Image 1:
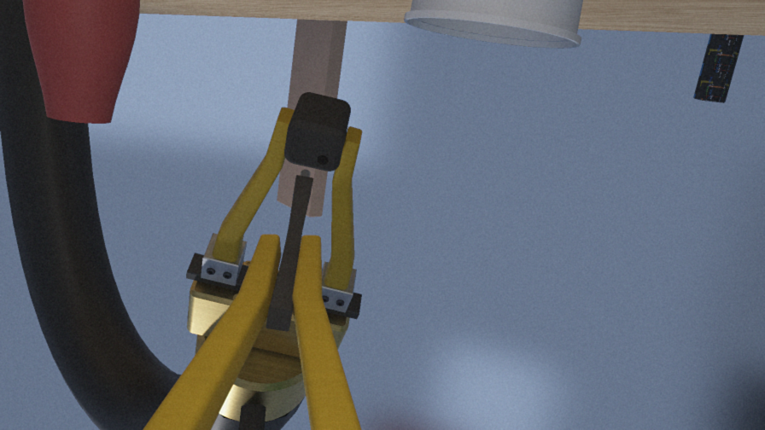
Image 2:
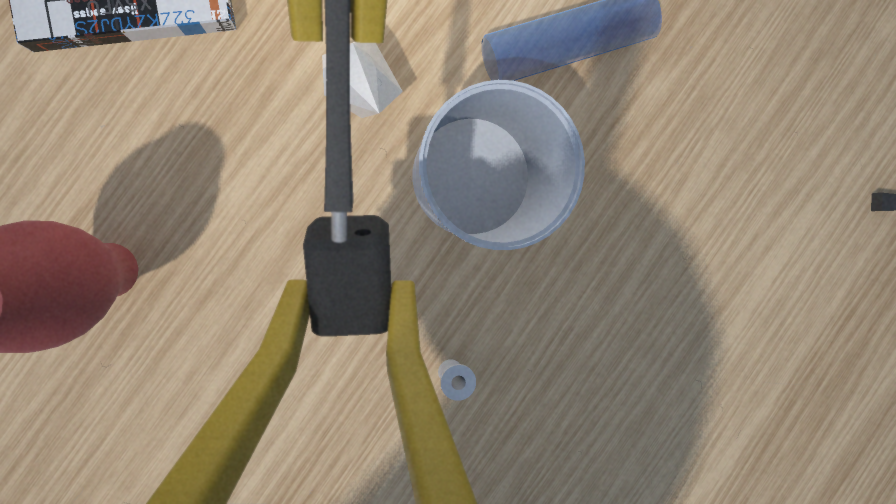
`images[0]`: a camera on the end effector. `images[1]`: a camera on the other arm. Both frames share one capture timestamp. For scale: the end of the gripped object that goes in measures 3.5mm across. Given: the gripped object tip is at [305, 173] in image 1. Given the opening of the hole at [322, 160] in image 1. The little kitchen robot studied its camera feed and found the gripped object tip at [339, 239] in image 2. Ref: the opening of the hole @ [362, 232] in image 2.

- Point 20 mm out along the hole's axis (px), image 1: [314, 190]
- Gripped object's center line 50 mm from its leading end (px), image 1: [289, 264]
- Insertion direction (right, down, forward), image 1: [0.05, -0.59, 0.81]
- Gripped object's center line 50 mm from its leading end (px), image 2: [337, 8]
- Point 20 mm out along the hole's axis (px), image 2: [358, 151]
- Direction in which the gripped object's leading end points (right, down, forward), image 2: [-0.06, 0.91, 0.42]
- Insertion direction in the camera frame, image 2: [0.00, 0.90, 0.44]
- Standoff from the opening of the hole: 1 mm
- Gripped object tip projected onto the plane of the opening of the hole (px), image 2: [339, 244]
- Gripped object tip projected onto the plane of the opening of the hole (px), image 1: [306, 171]

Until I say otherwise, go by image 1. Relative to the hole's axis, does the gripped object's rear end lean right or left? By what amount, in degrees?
Right, 3 degrees

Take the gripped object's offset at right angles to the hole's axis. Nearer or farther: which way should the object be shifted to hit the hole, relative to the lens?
Nearer

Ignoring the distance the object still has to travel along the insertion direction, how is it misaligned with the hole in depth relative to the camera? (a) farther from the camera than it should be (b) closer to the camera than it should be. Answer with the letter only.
a
